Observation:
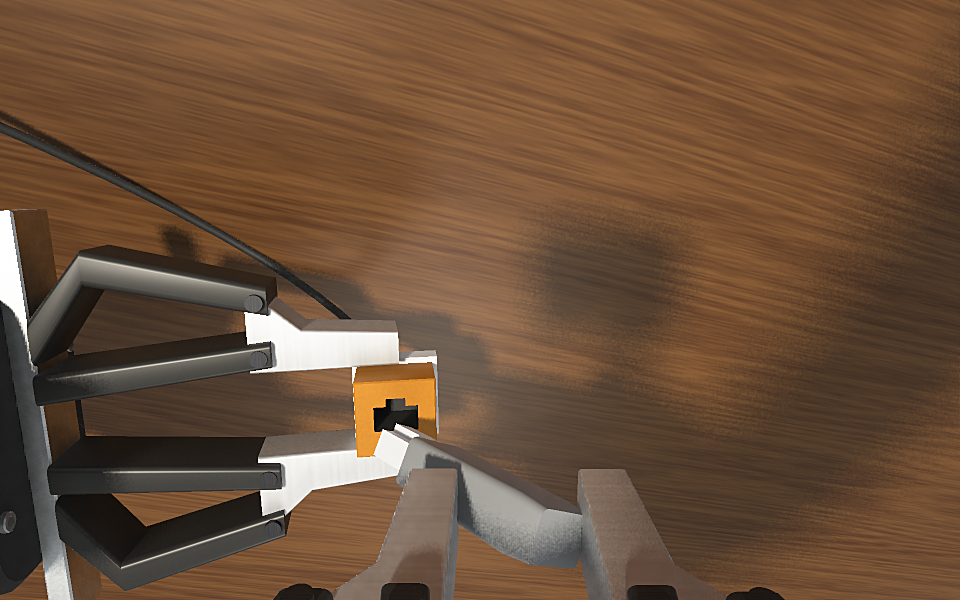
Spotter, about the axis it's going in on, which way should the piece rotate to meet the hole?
Counterclockwise

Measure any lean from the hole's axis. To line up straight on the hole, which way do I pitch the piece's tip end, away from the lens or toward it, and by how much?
Toward the lens, 3°

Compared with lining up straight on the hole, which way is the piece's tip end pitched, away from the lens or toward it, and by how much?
Away from the lens, 3°

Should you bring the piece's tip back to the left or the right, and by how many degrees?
The right, 32°

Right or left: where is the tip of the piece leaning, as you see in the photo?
left

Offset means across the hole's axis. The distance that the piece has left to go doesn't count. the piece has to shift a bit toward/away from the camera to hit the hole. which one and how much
toward, 4.0 mm
